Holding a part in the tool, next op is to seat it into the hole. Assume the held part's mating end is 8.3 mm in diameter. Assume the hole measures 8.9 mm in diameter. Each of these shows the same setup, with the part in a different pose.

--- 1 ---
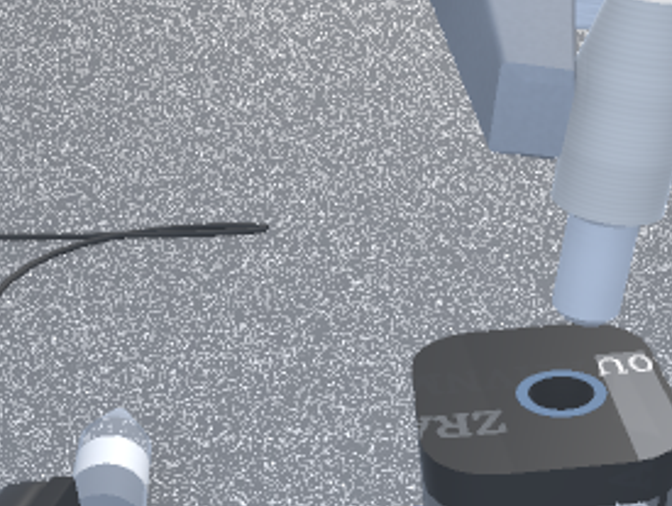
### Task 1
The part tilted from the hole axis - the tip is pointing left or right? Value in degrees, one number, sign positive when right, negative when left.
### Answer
-9.5

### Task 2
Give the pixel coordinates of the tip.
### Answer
(583, 315)

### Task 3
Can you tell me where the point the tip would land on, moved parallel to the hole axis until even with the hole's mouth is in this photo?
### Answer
(580, 408)

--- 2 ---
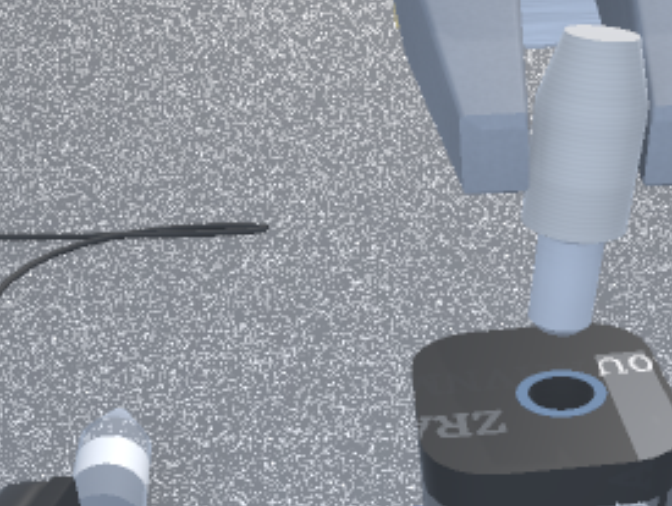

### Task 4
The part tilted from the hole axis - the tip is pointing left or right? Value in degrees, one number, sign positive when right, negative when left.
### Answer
-7.1

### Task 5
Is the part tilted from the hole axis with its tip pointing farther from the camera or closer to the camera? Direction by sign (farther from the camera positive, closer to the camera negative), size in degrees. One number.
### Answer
-0.9

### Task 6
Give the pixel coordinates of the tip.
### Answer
(558, 325)

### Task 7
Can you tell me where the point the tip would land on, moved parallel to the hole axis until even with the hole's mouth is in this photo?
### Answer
(557, 380)

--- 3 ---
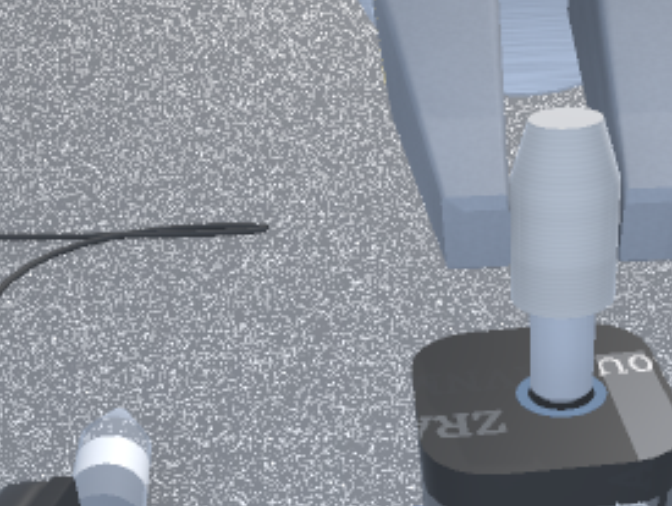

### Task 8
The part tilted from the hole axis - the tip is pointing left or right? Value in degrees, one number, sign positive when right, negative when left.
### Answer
0.0

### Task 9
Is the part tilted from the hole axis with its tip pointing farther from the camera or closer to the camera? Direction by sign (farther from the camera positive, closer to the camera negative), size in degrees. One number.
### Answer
0.0

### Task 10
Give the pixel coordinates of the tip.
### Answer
(561, 392)

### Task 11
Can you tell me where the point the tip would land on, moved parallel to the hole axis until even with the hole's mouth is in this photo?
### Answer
(561, 393)
